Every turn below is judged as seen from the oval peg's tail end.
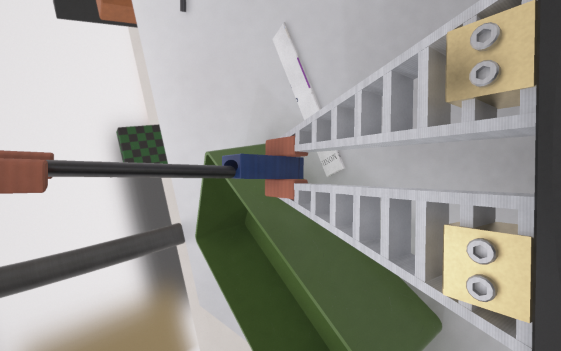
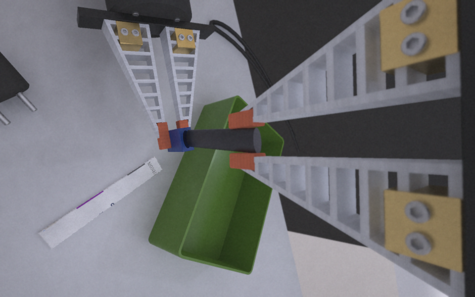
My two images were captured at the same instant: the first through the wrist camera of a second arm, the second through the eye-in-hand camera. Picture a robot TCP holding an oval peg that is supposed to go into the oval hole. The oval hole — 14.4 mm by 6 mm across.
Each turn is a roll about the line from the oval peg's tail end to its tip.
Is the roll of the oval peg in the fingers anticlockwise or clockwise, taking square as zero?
anticlockwise
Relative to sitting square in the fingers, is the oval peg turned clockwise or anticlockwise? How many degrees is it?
7 degrees anticlockwise
